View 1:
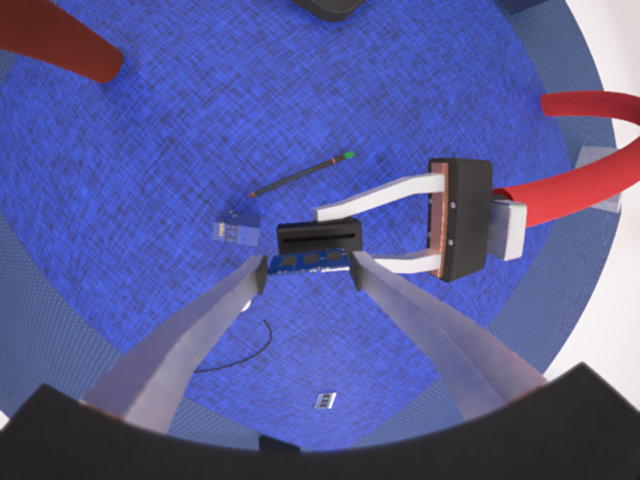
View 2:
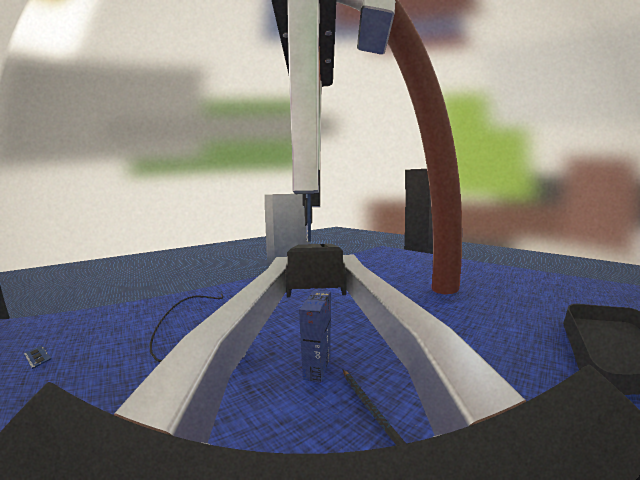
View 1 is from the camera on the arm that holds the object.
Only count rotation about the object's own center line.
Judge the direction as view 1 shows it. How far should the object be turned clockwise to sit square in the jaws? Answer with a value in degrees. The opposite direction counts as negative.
+5.2
